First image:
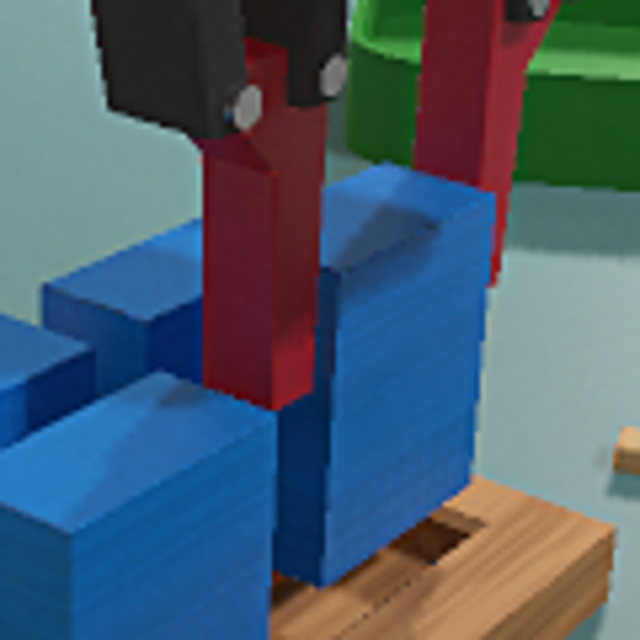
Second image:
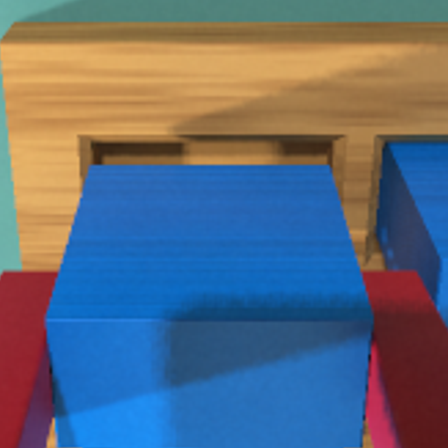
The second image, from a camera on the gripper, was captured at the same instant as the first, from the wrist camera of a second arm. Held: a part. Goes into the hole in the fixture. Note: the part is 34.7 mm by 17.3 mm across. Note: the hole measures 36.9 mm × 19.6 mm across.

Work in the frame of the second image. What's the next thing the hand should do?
It's lined up and straight, so push it straight in.
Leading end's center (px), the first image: (344, 515)
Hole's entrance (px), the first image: (337, 553)
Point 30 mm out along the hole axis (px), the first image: (350, 346)
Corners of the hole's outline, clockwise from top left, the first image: (190, 586), (355, 479), (474, 523), (316, 639)
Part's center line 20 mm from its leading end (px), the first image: (353, 376)
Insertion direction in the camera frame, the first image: [-0.07, 0.91, 0.40]
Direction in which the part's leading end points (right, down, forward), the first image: [-0.07, 0.91, 0.40]
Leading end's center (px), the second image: (209, 217)
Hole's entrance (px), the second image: (212, 204)
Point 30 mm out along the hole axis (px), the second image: (213, 305)
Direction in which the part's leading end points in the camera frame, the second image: [0.00, -0.45, 0.89]
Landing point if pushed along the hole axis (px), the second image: (209, 201)
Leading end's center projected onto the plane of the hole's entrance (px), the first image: (342, 553)
